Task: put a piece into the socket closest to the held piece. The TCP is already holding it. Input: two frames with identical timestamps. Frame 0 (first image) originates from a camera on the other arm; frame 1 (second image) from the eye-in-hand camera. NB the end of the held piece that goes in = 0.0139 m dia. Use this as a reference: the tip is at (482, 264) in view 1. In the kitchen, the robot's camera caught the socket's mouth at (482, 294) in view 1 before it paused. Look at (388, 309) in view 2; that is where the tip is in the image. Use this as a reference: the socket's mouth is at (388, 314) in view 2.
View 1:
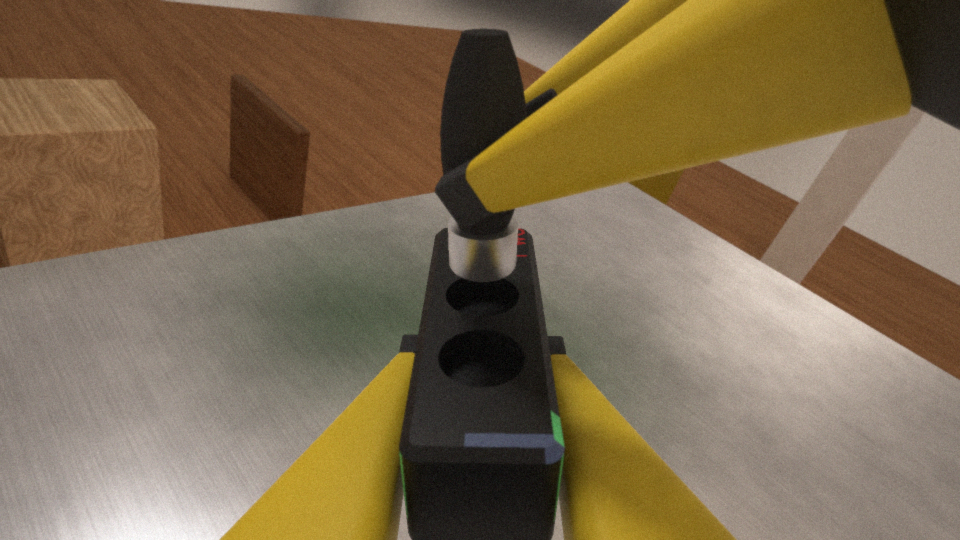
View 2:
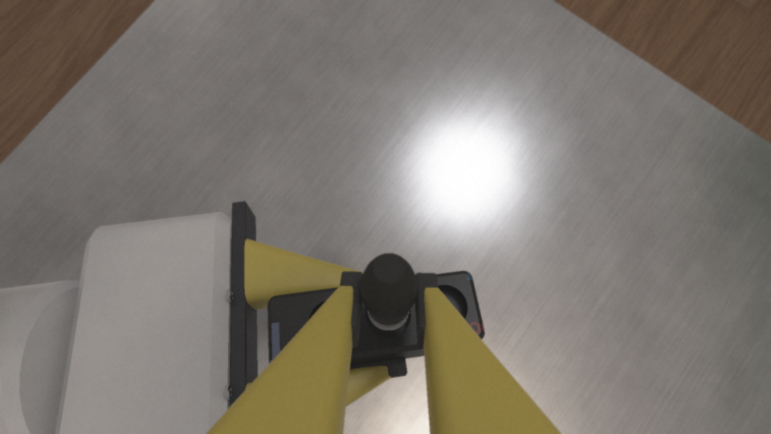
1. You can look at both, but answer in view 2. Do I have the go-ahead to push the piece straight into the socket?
Yes. It's lined up and straight, so slide it straight in.
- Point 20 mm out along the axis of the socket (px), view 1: (483, 209)
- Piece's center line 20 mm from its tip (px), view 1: (483, 173)
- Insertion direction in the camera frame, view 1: [-0.01, 0.85, 0.53]
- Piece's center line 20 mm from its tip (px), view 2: (388, 294)
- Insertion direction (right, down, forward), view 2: [0.00, 0.42, 0.91]
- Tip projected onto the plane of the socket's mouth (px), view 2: (388, 314)
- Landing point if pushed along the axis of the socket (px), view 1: (482, 294)
